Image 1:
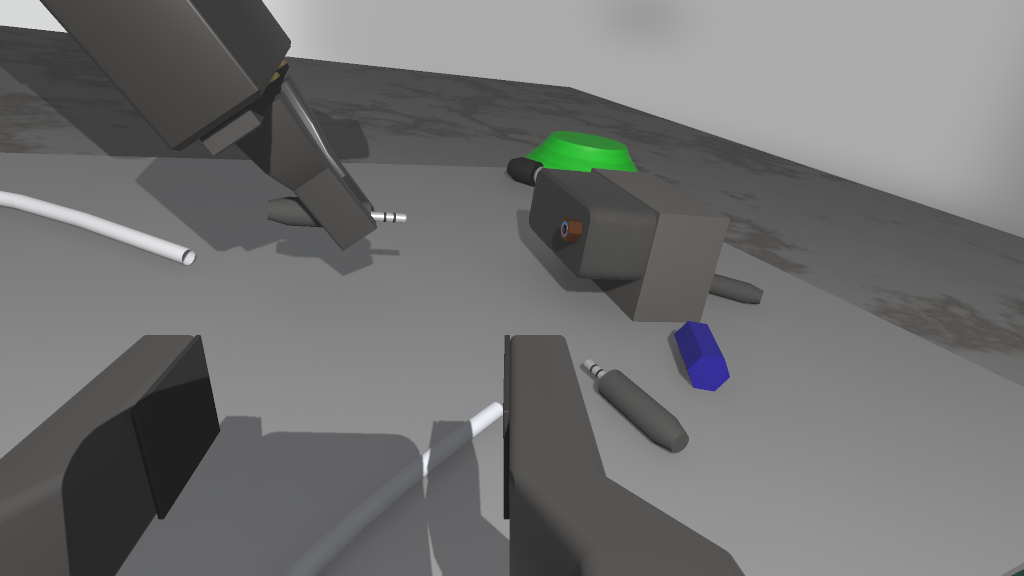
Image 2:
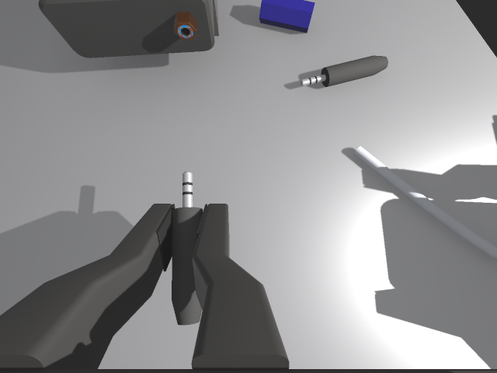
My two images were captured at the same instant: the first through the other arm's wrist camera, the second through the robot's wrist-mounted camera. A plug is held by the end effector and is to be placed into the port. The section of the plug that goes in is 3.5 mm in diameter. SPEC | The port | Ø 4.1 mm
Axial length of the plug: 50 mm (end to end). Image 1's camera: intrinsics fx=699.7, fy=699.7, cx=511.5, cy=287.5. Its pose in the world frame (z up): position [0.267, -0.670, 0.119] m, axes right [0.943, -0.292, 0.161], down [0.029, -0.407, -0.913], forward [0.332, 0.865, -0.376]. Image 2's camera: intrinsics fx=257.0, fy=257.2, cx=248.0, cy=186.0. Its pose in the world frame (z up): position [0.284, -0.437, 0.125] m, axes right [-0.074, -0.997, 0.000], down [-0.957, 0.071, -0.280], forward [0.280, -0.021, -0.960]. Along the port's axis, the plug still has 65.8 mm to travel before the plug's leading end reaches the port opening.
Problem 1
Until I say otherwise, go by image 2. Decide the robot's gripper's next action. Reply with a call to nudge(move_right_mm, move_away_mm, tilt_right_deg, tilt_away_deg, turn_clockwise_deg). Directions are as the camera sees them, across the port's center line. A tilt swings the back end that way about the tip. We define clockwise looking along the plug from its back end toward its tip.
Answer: nudge(-0.3, 0.5, 0, 0, 0)
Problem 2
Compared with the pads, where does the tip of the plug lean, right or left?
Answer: Left
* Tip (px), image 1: (406, 218)
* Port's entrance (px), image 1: (564, 229)
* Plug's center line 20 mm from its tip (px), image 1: (352, 215)
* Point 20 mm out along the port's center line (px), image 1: (518, 226)
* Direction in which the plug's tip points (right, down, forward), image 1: [0.94, 0.03, 0.33]
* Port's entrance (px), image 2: (185, 31)
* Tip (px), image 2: (187, 172)
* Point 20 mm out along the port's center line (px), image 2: (185, 69)
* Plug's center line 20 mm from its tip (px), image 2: (187, 227)
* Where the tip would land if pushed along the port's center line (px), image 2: (186, 30)
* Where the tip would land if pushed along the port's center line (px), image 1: (565, 228)
